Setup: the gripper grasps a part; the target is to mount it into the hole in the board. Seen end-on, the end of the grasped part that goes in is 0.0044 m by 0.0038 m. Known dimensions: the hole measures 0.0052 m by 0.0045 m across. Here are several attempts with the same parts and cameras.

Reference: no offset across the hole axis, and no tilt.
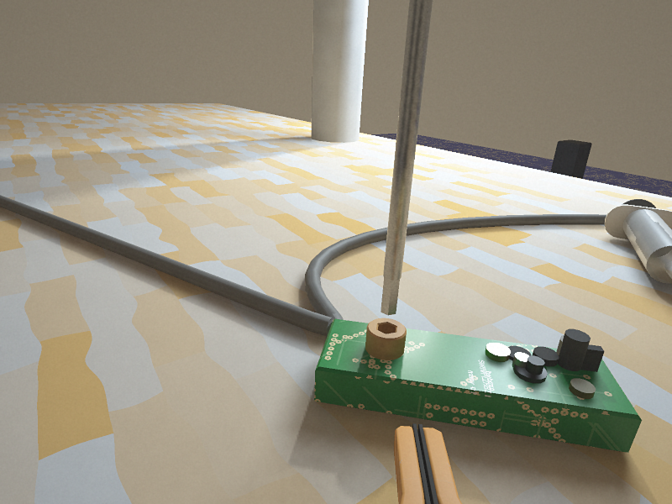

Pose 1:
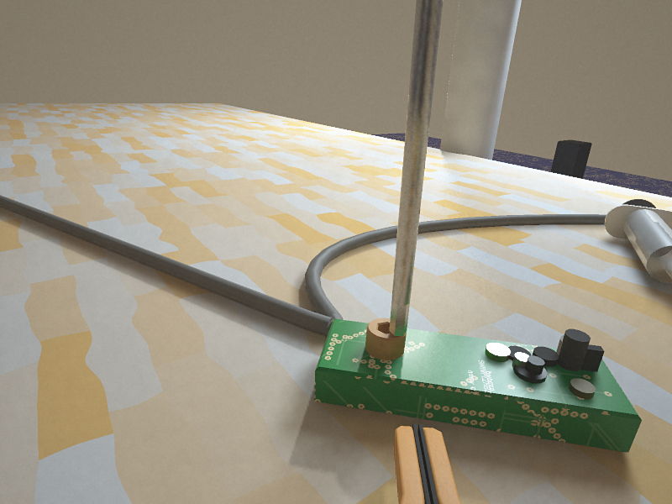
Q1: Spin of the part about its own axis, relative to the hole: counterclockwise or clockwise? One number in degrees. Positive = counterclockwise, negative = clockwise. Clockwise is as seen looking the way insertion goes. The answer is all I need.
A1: -20
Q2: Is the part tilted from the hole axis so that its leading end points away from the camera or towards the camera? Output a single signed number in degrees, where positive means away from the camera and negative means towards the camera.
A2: 9
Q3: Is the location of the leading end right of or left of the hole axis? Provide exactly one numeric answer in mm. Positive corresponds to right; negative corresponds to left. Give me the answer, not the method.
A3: 3
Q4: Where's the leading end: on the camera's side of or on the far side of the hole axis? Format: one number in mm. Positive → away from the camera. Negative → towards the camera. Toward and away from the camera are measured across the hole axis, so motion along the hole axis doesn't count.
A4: -2
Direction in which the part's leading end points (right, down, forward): [0.00, 0.86, 0.52]

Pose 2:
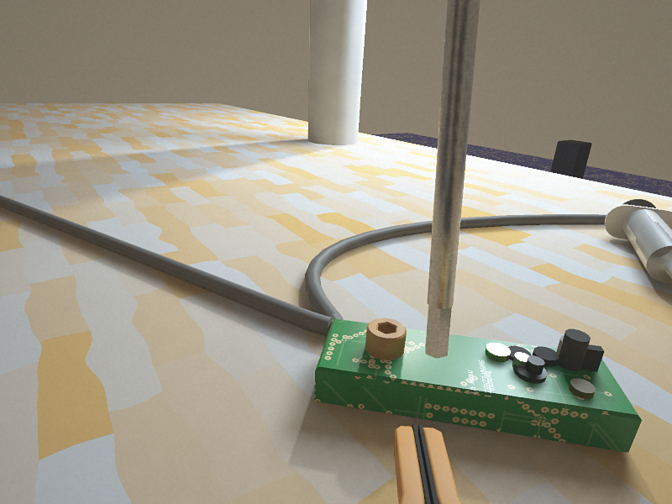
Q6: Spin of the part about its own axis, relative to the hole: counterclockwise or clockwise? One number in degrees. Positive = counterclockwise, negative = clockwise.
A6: 0
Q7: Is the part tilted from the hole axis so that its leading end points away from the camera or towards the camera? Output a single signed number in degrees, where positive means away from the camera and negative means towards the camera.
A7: -2
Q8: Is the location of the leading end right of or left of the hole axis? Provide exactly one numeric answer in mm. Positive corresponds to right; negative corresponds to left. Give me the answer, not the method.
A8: 11
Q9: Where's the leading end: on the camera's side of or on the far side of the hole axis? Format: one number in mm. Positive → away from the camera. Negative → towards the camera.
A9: -28
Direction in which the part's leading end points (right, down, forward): [0.01, 0.94, 0.34]

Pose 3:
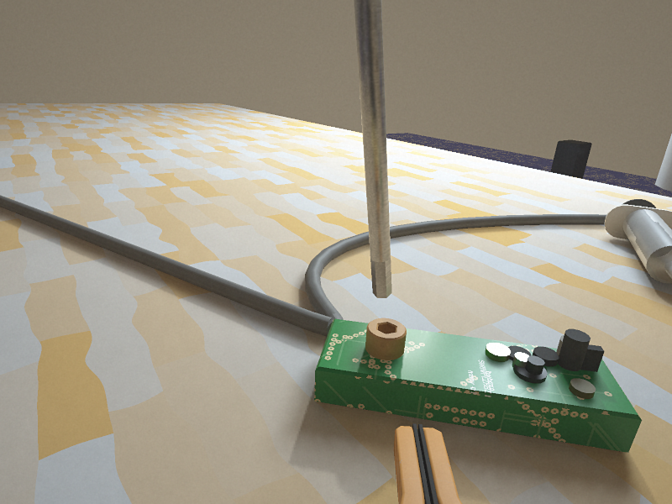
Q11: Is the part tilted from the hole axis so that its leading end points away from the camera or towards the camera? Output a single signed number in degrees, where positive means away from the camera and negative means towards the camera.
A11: 9
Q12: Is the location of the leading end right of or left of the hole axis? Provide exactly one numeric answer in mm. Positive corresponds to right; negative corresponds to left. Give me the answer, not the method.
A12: -2
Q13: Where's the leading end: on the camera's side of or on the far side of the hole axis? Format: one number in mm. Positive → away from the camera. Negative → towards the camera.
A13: -8
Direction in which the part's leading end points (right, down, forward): [0.10, 0.86, 0.51]

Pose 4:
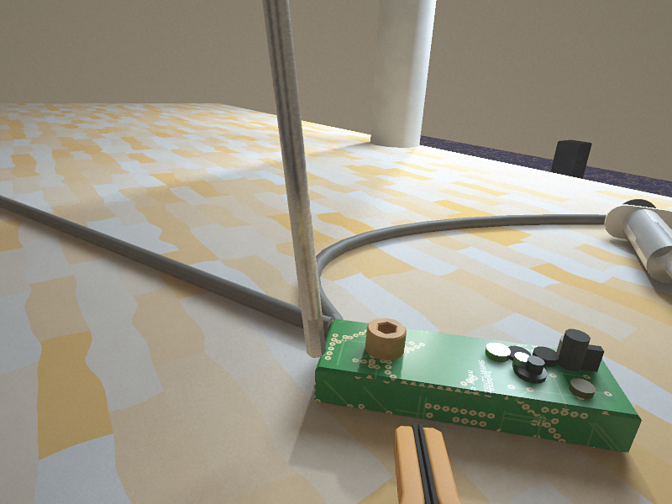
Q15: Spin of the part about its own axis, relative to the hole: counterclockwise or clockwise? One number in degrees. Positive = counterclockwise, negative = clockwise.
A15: -13
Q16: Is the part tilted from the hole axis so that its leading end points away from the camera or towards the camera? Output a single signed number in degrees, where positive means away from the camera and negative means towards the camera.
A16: 0
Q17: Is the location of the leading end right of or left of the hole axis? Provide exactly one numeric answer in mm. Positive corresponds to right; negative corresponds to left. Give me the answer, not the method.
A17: -17
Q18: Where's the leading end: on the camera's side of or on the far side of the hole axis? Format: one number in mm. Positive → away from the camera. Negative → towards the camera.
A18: -14
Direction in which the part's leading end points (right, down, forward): [0.08, 0.93, 0.37]

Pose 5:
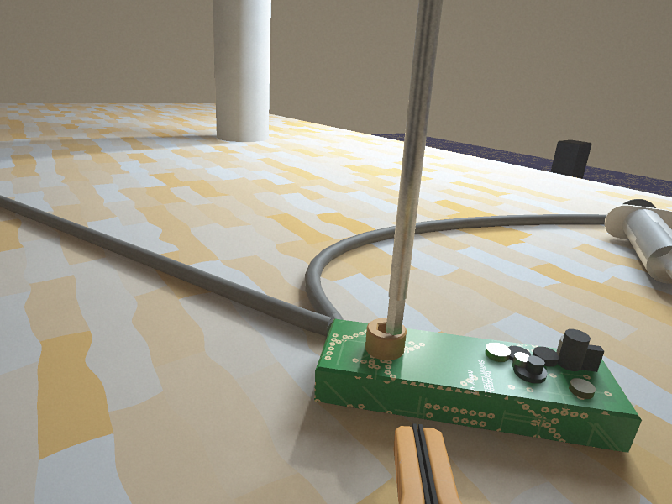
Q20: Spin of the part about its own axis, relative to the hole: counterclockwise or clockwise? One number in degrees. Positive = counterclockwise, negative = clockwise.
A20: 0
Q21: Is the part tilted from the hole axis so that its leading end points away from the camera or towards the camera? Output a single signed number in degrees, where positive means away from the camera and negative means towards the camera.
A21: 0
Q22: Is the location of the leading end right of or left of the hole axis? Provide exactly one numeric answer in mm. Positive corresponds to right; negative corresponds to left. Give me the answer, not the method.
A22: 2
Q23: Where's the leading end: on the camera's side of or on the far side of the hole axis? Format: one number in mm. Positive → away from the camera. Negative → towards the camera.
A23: -3
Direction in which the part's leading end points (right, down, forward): [-0.04, 0.92, 0.38]

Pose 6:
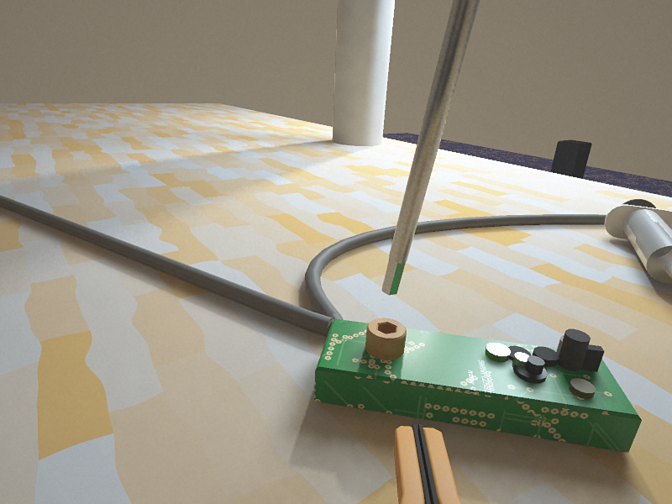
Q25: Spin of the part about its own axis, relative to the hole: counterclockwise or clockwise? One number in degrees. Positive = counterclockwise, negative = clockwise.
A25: 2
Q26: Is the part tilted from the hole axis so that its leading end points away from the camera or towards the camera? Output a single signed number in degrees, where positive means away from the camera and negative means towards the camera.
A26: 10
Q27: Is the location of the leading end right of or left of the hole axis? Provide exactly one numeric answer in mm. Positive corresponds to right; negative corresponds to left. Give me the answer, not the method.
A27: 0
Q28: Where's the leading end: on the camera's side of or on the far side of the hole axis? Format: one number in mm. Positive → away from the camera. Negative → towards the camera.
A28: 1
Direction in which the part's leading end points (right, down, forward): [-0.14, 0.83, 0.54]

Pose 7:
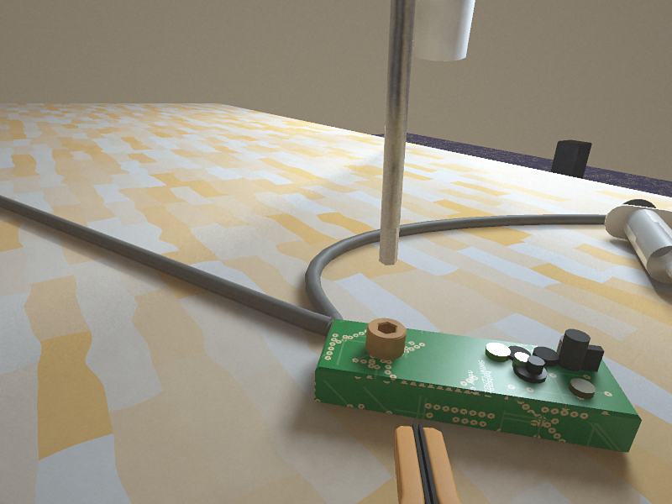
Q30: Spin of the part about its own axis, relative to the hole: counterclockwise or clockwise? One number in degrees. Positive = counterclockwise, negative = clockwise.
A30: -15
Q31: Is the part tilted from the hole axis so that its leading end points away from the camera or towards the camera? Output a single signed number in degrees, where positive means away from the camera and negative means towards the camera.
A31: 8
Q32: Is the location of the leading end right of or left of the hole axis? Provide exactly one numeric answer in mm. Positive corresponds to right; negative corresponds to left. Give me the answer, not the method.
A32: -1
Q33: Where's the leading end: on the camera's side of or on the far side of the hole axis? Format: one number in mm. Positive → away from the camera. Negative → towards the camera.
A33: 0
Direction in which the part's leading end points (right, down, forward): [0.01, 0.86, 0.51]
